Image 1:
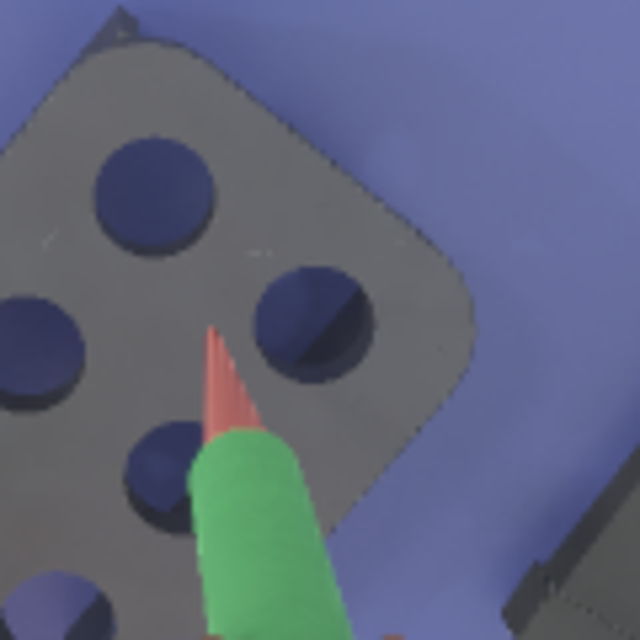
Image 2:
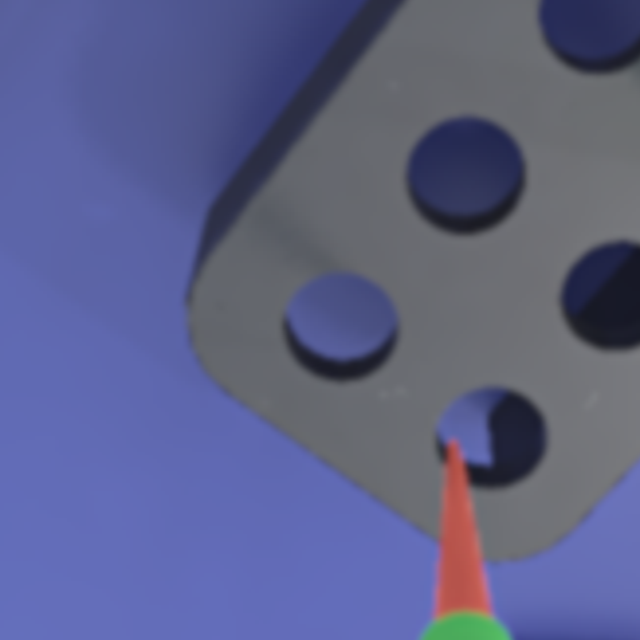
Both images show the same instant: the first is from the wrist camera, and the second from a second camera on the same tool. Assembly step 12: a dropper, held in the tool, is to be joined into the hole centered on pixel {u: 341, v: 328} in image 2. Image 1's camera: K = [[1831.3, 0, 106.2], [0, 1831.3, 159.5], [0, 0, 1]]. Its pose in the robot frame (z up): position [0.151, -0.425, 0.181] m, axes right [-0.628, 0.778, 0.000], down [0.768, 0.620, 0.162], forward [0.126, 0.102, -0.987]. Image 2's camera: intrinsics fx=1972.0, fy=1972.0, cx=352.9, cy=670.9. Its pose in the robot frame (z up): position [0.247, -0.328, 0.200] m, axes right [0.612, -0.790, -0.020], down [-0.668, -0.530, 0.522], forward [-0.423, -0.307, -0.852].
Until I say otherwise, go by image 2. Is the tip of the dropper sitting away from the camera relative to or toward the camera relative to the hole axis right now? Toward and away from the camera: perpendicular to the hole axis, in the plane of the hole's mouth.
Away

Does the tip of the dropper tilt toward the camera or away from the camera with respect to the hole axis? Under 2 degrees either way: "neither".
neither
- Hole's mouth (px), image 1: (314, 325)
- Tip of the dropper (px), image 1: (212, 333)
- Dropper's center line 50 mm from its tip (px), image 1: (252, 515)
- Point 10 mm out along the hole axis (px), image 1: (324, 349)
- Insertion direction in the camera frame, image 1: [0.00, -0.16, 0.99]
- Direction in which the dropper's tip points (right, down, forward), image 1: [0.00, -0.16, 0.99]
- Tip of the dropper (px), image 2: (453, 445)
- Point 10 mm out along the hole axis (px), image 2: (339, 361)
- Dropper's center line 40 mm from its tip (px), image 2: (464, 634)
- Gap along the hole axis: 21.9 mm
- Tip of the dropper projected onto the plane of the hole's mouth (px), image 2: (449, 365)
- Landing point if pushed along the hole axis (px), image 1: (201, 282)
